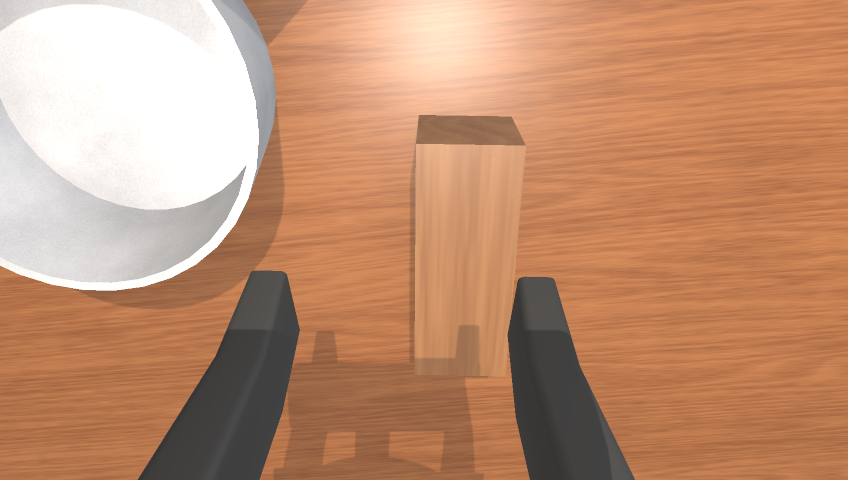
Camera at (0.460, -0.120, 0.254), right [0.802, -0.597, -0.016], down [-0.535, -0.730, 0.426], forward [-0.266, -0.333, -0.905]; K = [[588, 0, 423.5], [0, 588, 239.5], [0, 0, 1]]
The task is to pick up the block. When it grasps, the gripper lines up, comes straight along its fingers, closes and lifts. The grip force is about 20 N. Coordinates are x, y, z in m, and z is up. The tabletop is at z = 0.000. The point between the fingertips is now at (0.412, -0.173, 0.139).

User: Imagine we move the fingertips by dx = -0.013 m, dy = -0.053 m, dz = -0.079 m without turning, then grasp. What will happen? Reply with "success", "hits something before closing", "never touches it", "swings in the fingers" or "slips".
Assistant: never touches it
